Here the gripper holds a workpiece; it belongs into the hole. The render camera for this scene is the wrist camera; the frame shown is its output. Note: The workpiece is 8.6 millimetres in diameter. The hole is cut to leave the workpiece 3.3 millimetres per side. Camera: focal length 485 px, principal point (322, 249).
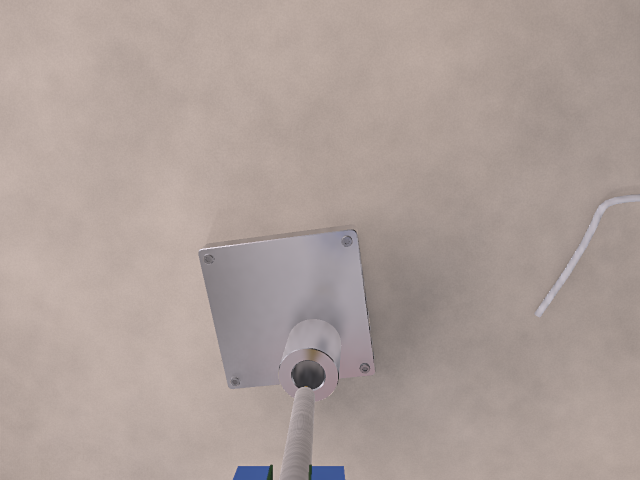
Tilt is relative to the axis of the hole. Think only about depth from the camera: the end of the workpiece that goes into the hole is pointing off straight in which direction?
Away from the camera
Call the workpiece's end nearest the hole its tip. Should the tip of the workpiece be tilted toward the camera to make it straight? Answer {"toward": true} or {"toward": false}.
{"toward": true}
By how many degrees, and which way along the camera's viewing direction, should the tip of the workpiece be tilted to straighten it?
16° toward the camera
